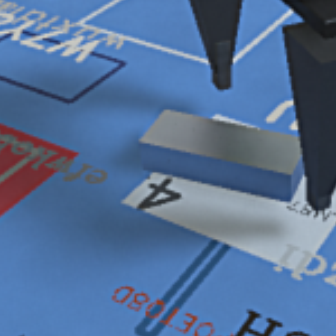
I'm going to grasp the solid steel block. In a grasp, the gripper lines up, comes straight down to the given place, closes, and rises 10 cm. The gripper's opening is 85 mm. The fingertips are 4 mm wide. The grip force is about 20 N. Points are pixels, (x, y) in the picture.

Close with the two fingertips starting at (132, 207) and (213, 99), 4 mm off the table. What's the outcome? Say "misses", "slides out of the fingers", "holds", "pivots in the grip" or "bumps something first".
holds
